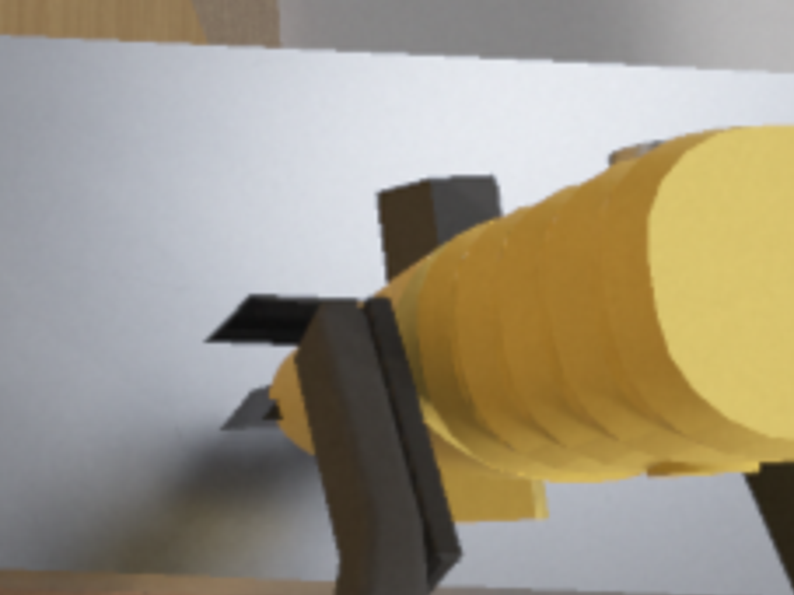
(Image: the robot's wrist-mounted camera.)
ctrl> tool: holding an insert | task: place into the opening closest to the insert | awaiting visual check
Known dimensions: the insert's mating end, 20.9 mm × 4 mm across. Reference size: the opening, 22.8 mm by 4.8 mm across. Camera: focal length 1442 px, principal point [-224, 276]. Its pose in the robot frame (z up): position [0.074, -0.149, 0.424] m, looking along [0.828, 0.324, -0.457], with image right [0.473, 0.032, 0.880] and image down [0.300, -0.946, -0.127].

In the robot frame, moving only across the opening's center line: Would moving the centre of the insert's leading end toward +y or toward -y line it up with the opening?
+y
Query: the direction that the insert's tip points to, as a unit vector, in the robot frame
[0.87, 0.15, -0.47]
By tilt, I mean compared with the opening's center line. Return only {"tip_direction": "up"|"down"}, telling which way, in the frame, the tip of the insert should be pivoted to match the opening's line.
{"tip_direction": "down"}
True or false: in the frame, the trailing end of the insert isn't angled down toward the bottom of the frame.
False
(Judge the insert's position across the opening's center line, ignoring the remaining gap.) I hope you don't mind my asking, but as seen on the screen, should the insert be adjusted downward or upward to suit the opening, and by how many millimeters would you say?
Upward, 11 mm
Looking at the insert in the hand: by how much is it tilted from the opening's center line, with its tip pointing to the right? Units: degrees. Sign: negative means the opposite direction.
+3
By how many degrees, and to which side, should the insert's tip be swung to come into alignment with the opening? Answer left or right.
3 degrees, left
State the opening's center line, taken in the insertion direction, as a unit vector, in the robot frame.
[0.86, 0.00, -0.51]
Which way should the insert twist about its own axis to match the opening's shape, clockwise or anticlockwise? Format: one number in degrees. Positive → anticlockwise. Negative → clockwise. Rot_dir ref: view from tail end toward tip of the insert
-4
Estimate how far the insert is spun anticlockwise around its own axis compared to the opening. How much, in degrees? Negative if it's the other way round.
+4
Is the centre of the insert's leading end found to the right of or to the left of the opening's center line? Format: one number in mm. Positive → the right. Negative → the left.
-3
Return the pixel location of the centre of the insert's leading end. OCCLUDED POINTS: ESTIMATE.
[315, 407]
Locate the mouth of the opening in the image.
[316, 321]
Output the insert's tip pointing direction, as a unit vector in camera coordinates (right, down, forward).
[0.00, 0.18, 0.98]
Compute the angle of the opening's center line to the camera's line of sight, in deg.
28
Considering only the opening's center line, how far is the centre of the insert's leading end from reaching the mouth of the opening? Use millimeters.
5 mm
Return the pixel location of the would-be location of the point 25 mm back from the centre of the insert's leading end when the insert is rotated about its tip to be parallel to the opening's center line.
[430, 339]
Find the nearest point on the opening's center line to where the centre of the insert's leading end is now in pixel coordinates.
[335, 307]
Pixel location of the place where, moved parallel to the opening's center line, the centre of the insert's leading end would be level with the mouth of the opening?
[296, 419]
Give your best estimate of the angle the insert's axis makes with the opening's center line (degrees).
9
